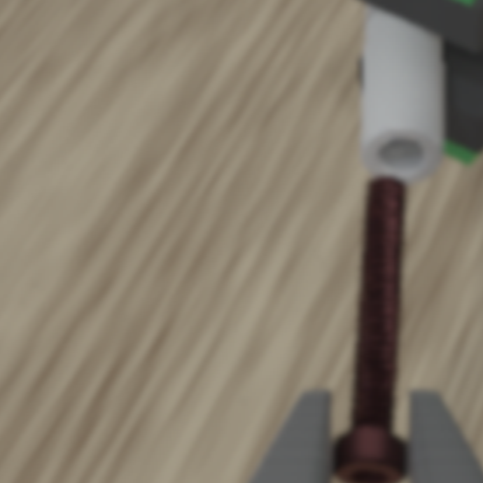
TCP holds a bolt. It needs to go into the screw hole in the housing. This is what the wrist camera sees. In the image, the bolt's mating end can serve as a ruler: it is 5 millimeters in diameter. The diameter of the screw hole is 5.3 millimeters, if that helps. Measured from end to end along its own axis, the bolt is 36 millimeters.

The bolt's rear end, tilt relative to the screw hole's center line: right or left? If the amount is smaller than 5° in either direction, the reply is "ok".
ok
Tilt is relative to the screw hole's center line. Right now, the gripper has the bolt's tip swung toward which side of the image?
Right
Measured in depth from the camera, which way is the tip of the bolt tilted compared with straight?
Toward the camera
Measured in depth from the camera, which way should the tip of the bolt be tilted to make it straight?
Away from the camera
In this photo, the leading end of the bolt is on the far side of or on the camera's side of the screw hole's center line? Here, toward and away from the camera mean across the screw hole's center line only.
Camera's side
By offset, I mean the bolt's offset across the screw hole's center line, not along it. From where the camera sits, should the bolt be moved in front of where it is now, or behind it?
behind
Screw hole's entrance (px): (401, 157)
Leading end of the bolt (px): (386, 185)
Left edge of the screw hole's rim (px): (379, 157)
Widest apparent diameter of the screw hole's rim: 44 px
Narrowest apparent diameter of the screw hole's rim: 32 px
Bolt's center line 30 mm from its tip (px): (372, 422)
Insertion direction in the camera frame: [0.02, -0.76, 0.65]
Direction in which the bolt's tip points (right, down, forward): [0.06, -0.86, 0.51]
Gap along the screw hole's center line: 9.1 mm
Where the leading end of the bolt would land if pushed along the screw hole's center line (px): (387, 132)
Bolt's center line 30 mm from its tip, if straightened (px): (382, 394)
